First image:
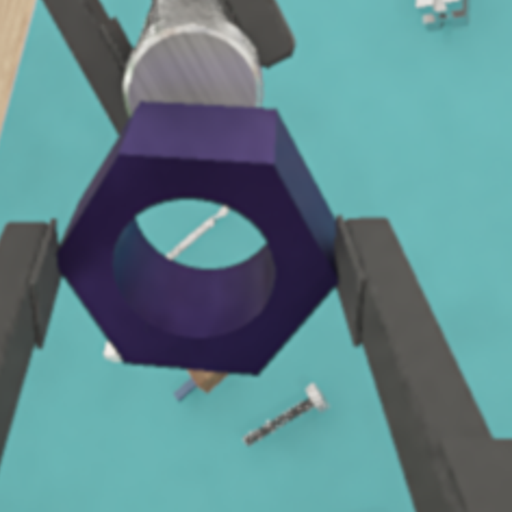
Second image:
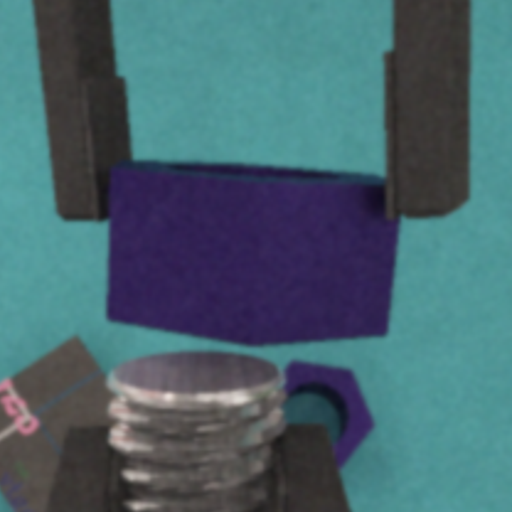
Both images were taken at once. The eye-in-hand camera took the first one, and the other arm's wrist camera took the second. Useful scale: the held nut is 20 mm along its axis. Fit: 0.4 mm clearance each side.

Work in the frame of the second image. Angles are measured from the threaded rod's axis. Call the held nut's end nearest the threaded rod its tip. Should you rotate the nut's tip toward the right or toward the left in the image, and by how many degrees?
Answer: Toward the right, 4.1°

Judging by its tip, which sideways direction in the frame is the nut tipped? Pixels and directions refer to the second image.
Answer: Left

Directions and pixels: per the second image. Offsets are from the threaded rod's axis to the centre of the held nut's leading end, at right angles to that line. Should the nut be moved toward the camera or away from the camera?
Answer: toward the camera

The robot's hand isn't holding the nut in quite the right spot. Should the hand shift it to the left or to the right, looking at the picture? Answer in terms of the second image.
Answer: It should shift it to the left.
